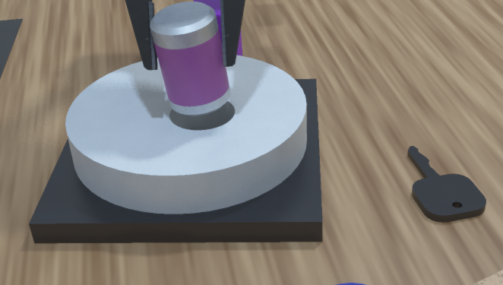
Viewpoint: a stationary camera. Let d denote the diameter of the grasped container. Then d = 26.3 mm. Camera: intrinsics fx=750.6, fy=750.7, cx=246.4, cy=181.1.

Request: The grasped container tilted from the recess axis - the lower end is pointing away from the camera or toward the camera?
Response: away
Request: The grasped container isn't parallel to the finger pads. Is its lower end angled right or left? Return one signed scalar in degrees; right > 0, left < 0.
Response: 6
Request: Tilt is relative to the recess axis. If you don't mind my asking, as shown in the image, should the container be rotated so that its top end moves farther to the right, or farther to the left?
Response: Its top end should move 6° farther to the right.
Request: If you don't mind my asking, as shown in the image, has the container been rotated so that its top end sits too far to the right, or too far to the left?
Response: Its top end sits 6° too far to the left.
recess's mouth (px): (202, 112)
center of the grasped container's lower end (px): (200, 101)
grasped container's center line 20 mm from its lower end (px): (191, 60)
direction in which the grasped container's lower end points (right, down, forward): [0.15, 0.78, 0.61]
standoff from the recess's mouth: 6.3 mm
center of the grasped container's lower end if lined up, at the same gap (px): (200, 100)
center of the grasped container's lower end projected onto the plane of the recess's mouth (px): (202, 114)
